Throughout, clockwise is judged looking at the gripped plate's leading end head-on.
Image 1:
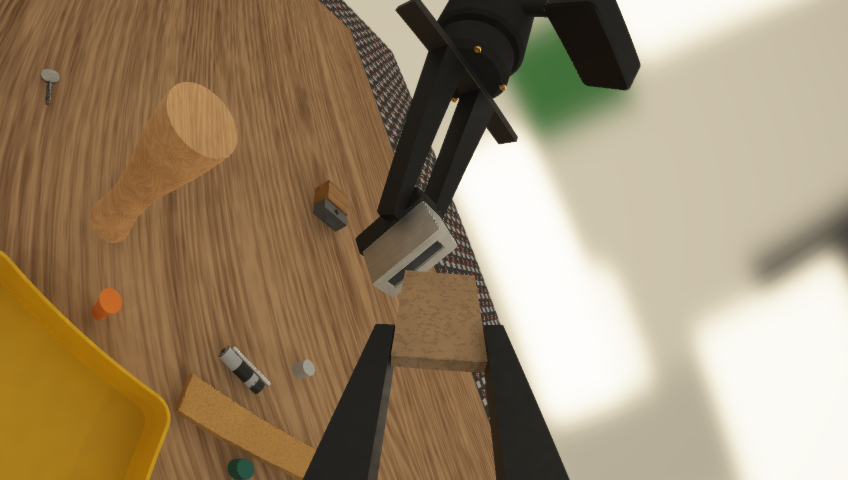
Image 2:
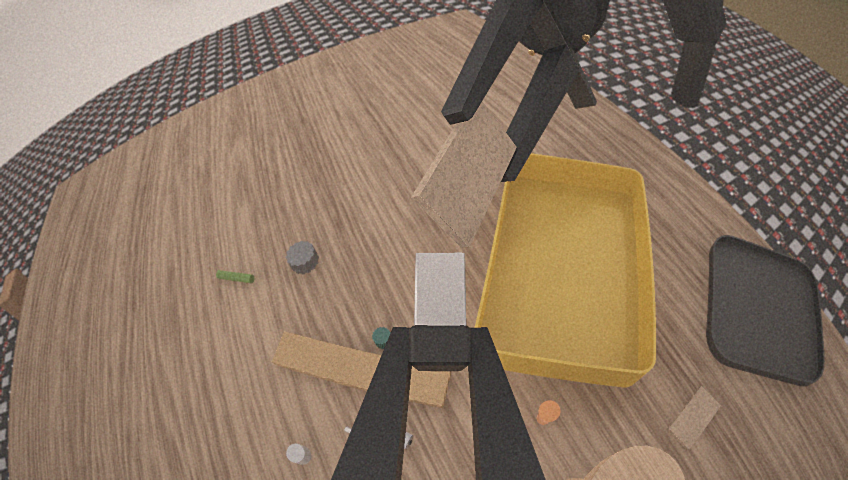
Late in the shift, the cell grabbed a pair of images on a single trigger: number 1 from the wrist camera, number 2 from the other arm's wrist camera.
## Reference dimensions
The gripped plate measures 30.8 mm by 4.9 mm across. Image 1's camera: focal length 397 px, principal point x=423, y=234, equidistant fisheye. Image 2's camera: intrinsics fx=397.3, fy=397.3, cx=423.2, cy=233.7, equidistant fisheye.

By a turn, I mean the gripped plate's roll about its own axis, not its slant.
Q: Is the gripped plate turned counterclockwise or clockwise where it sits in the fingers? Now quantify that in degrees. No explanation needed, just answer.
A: 5° counterclockwise

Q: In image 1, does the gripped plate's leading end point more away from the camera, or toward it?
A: away

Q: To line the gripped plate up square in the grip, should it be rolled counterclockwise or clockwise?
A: clockwise
